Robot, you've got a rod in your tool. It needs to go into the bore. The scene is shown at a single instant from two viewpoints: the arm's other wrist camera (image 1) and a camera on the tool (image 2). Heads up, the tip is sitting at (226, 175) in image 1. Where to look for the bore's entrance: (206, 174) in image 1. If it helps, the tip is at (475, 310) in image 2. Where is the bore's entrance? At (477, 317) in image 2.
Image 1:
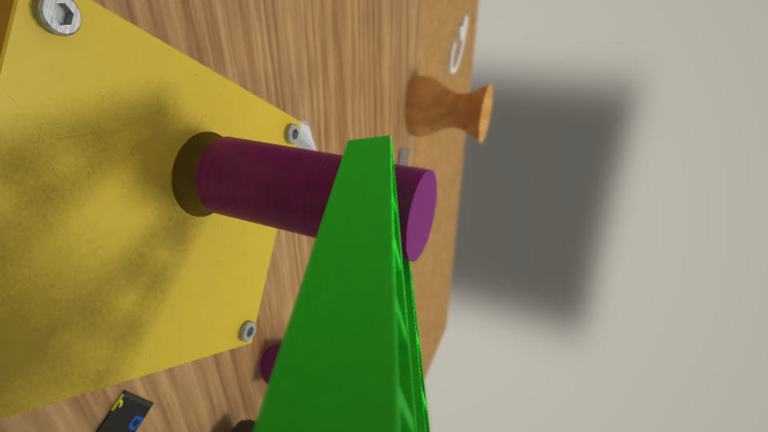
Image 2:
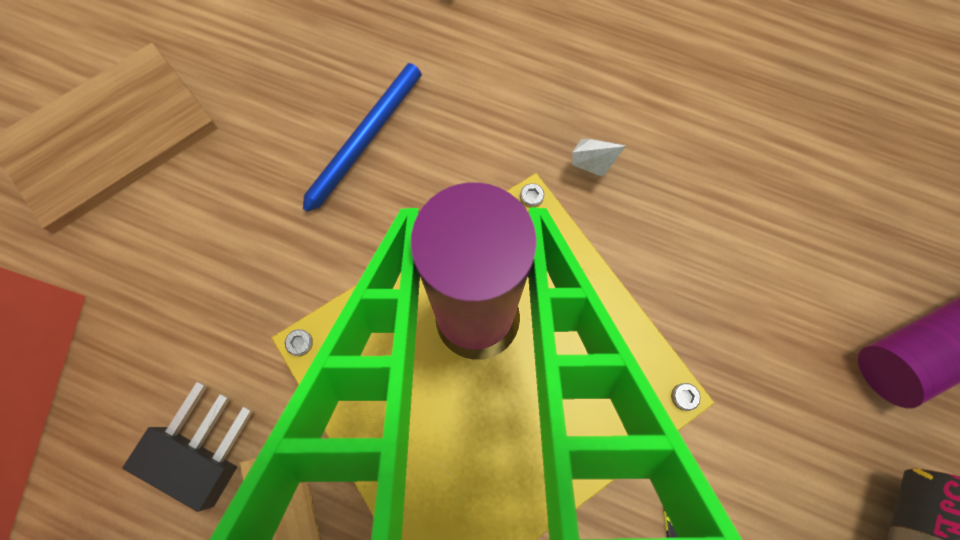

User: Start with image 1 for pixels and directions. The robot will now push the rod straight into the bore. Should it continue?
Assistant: Yes. It's lined up and straight, so slide it straight in.
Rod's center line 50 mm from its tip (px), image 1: (413, 214)
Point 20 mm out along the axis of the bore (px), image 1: (271, 188)
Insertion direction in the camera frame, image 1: [-0.92, -0.20, 0.34]
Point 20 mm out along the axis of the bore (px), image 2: (478, 299)
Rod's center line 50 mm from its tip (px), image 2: (473, 243)
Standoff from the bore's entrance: 6 mm
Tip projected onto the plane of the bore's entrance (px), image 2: (475, 315)
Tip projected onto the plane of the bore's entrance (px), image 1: (206, 171)
